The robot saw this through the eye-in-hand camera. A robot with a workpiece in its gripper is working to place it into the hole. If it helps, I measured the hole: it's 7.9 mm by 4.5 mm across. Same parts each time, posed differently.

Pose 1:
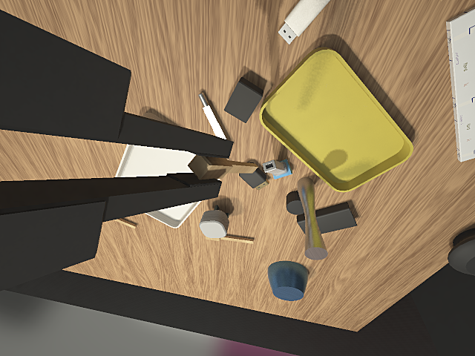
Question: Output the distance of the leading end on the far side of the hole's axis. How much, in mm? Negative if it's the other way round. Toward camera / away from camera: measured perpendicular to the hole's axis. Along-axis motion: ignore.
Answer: -2.3

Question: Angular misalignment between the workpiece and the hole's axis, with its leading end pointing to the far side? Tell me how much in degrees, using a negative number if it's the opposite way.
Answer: 4

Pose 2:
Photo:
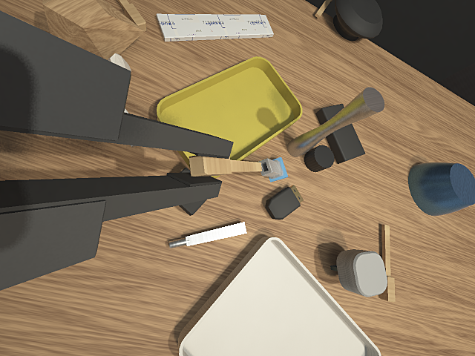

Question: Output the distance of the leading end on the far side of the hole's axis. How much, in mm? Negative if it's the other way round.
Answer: 2.1

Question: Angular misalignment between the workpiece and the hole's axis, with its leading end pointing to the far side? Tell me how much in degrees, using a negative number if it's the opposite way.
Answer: -4
